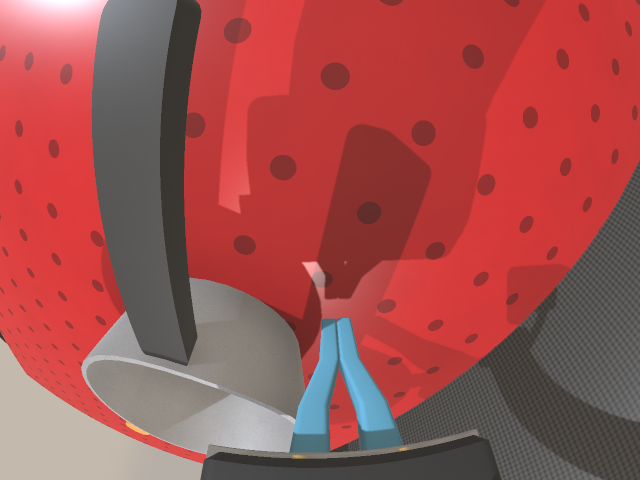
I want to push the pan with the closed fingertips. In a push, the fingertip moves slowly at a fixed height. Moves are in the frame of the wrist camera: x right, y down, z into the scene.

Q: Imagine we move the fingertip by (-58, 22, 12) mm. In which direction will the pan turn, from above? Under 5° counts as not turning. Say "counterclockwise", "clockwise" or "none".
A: none

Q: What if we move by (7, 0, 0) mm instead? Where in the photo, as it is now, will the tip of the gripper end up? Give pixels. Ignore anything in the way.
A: (349, 324)

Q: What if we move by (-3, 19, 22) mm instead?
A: (329, 342)

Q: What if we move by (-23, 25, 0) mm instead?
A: (296, 365)
